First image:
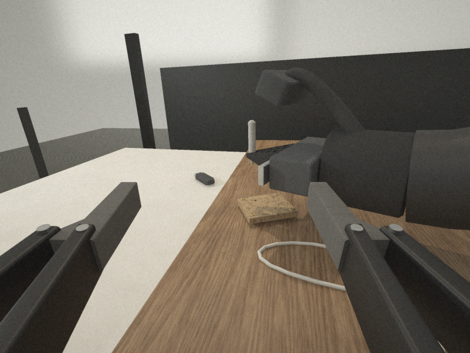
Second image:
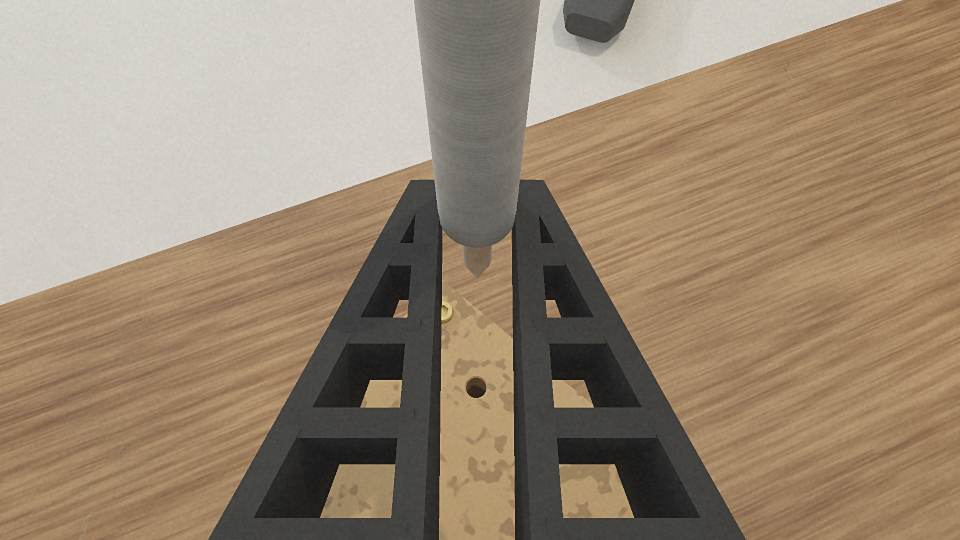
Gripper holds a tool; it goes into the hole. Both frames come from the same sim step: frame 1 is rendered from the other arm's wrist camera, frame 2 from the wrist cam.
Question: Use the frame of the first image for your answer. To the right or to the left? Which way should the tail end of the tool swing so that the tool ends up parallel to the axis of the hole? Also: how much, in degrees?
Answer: 0 degrees
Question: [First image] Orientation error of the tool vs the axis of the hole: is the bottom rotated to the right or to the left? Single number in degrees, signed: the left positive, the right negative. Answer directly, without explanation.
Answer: 0
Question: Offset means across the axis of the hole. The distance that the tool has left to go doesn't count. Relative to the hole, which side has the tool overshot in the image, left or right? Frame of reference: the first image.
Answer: Left
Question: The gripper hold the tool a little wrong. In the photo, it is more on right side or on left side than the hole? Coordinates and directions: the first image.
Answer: Left side
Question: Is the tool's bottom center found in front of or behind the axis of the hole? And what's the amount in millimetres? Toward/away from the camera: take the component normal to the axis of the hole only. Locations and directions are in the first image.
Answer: Behind, 2.4 mm
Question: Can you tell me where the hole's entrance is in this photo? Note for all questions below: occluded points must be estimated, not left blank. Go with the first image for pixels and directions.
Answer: (255, 200)
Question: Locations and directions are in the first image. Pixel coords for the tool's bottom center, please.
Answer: (252, 166)
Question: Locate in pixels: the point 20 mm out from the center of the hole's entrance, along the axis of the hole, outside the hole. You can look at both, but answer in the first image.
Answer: (255, 185)
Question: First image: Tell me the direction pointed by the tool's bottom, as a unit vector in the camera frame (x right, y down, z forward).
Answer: [0.04, 0.93, 0.36]
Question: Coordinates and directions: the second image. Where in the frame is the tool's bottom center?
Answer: (477, 275)
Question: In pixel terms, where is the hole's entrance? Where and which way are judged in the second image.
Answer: (476, 387)
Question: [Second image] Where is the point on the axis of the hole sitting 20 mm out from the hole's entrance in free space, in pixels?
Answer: (476, 358)
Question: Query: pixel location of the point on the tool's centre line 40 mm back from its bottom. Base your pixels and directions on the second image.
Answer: (477, 62)
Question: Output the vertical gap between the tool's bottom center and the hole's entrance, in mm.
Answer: 43.9 mm
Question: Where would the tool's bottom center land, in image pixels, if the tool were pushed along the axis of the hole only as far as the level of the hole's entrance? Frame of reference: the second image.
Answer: (477, 365)
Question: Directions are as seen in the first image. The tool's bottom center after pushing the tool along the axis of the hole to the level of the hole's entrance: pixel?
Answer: (252, 199)
